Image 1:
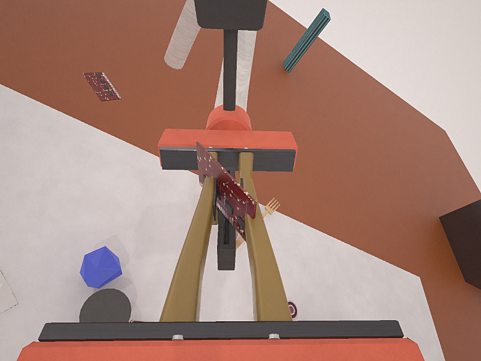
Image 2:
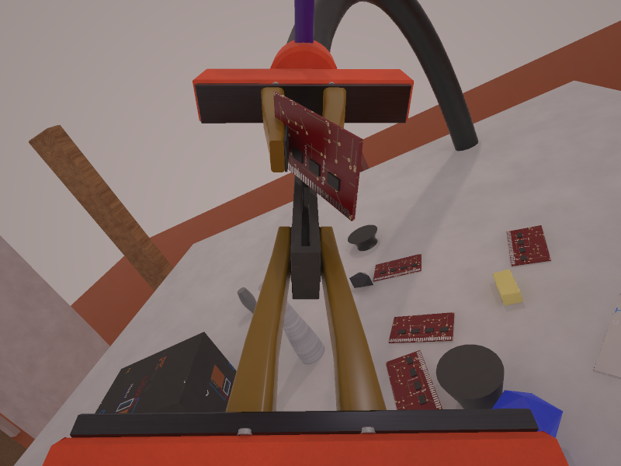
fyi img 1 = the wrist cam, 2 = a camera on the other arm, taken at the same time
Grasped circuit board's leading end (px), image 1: (222, 211)
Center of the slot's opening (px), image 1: (227, 202)
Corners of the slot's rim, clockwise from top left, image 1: (225, 170), (229, 170), (229, 244), (224, 244)
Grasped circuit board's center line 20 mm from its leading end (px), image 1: (222, 188)
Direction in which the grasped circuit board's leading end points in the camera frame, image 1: [-0.04, 0.76, 0.65]
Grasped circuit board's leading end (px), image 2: (311, 187)
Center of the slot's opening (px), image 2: (305, 202)
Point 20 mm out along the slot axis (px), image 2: (305, 159)
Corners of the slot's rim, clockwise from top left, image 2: (302, 171), (308, 171), (309, 245), (301, 245)
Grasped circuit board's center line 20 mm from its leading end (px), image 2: (311, 146)
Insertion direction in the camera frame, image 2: [0.00, 0.82, 0.57]
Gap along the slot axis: 2 mm
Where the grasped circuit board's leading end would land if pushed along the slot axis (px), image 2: (311, 191)
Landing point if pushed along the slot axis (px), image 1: (222, 213)
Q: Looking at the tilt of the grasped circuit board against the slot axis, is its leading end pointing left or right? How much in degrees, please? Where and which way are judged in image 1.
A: 0 degrees
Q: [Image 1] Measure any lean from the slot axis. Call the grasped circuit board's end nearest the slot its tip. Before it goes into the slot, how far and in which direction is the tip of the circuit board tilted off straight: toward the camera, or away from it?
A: 4° toward the camera
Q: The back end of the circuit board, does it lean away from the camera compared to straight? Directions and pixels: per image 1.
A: Yes
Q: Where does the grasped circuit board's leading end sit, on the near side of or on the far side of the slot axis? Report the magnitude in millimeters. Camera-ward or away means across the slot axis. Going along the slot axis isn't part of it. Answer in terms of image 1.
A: 10 mm to the near side
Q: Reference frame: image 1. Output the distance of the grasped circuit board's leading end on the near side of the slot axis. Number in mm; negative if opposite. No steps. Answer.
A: 10
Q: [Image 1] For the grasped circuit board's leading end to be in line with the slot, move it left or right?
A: Right
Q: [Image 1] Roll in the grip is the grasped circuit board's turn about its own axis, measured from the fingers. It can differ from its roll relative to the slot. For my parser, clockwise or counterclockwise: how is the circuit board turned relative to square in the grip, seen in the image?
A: counterclockwise
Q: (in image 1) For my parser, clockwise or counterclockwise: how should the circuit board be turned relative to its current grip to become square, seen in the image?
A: clockwise
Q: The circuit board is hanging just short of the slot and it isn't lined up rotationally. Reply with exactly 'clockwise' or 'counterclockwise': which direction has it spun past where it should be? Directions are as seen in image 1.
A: counterclockwise
